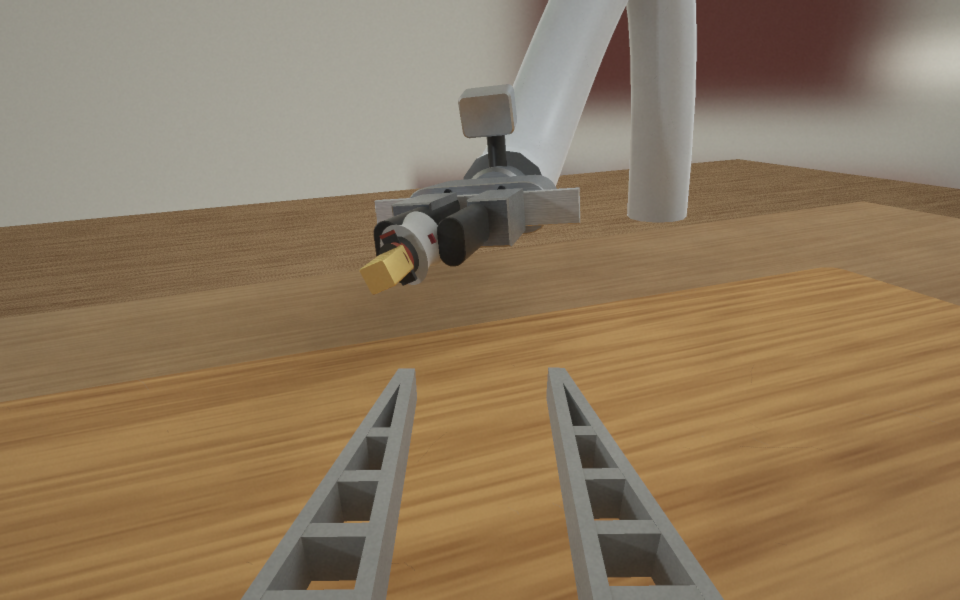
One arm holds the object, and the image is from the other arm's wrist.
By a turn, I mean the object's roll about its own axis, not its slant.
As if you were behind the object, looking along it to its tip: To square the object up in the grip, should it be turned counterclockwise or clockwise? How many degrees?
20° counterclockwise
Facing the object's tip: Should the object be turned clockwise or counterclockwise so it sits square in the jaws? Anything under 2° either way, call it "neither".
clockwise
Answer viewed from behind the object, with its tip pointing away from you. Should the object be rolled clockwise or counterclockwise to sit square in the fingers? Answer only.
counterclockwise
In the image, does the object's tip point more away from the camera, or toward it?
toward
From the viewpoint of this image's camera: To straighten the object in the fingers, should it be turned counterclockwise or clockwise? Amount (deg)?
20° clockwise
